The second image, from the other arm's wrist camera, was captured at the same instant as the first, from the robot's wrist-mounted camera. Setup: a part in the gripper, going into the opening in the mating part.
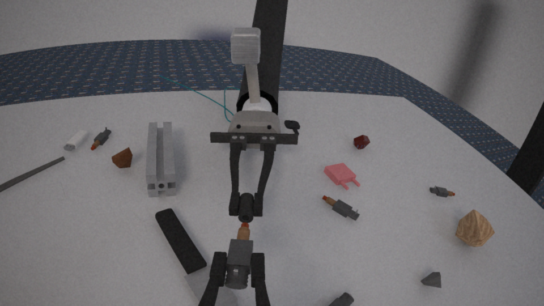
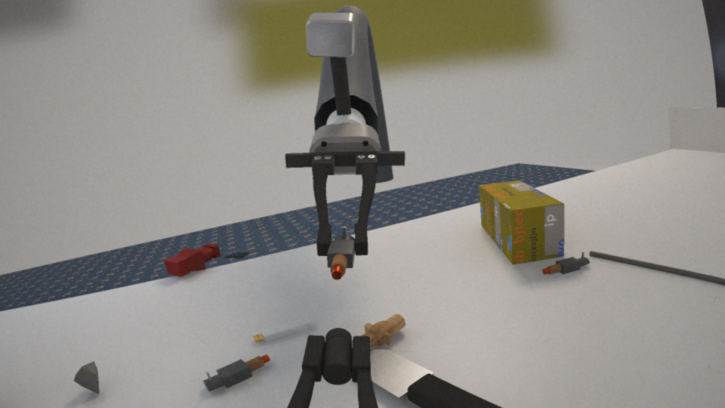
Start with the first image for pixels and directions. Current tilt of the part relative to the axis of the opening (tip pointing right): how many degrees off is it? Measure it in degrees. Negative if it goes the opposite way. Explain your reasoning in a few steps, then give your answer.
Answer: Tip at (245, 225)
30 mm back along its center line: (239, 262)
If it were straight, that would be at (243, 262)
The difference has a component of 3.8 px left
At about 1.82 px/mm, that's 3.8 / 1.82 = 2.1 mm
Its rear end leans asin(2.1 / 30) = 4° that way, so its tip points right
=> 4
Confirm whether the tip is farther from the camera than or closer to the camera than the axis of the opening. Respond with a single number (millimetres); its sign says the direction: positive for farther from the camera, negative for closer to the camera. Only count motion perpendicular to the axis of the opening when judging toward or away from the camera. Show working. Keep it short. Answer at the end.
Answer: The first image: tip at (245, 225), opening at (245, 218)
The second image: tip at (336, 275), opening at (338, 338)
Let g be the gap along the axis, d the offset away from the first image's camera, and s the offset to the right in the first image
s ≈ -0.1 mm
In the first image it looks 4.4 mm out along the axis: 0.68 g + 0.73 d = 4.4
In the second image it looks 29.1 mm out along the axis: 0.59 g - 0.8 d - 0.11 s = 29.1
Solving: g = 25.4 mm, d = -17.6 mm
=> -17.6
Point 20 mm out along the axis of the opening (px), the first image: (244, 237)
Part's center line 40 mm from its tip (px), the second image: (344, 243)
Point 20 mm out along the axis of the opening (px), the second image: (339, 313)
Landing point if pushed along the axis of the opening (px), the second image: (334, 303)
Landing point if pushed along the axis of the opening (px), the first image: (246, 199)
